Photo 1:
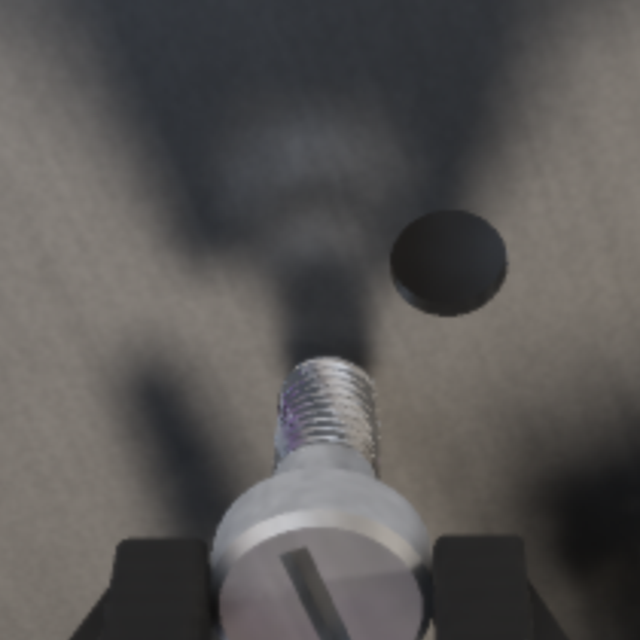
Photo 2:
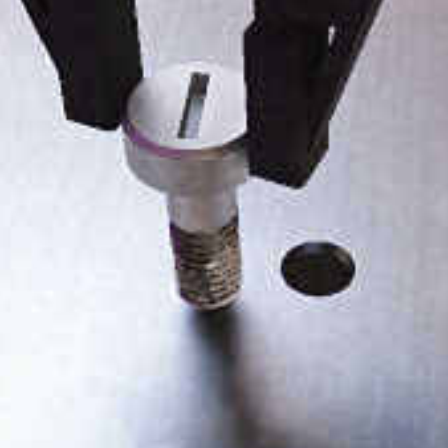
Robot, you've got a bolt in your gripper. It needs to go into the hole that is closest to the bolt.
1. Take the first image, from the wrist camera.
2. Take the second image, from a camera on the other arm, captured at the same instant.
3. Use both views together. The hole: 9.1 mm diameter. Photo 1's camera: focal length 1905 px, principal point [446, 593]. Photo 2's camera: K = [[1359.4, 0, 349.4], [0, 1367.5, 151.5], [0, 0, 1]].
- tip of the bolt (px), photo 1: [328, 398]
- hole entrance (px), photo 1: [448, 264]
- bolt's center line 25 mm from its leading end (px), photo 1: [321, 591]
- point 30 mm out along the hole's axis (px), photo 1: [474, 483]
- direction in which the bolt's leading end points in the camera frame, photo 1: [-0.03, -0.60, 0.80]
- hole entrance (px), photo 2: [317, 268]
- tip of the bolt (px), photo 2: [208, 284]
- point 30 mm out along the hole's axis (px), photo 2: [323, 75]
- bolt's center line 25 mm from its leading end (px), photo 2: [195, 119]
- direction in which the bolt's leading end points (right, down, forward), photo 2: [-0.01, 0.74, 0.67]
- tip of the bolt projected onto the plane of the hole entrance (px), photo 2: [209, 301]
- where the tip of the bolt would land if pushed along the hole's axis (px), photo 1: [328, 379]

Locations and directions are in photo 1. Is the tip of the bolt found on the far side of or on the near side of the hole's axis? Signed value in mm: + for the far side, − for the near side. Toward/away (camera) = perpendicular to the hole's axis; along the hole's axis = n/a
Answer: 9.6

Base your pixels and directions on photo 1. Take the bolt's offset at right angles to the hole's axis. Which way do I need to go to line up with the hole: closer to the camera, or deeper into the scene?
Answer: Closer to the camera.

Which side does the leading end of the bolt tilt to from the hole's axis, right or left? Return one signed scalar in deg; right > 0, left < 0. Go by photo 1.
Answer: 1

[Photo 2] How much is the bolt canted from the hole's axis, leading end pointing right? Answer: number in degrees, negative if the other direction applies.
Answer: 1
